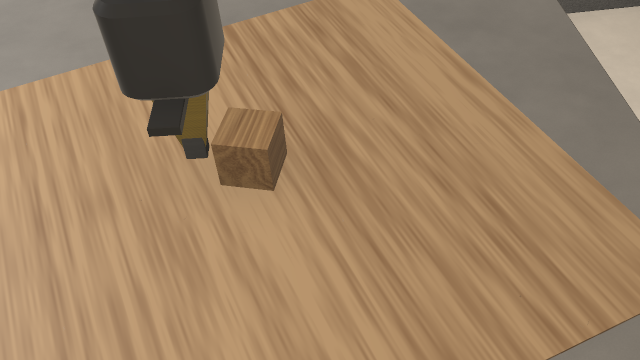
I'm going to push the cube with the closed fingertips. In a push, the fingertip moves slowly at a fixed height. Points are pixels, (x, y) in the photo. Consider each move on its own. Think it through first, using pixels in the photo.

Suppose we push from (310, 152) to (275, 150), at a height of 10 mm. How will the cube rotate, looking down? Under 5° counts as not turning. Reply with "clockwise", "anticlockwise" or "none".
Center of mass: (250, 148)
Looking along the push, its line passes 7 mm right of the center of mass.
Pushing on the right turns it counterclockwise.
Answer: anticlockwise

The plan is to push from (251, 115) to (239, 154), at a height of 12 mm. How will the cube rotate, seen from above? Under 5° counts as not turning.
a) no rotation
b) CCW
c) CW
Center of mass: (250, 148)
Looking along the push, its line passes 8 mm right of the center of mass.
Pushing on the right turns it counterclockwise.
Answer: b
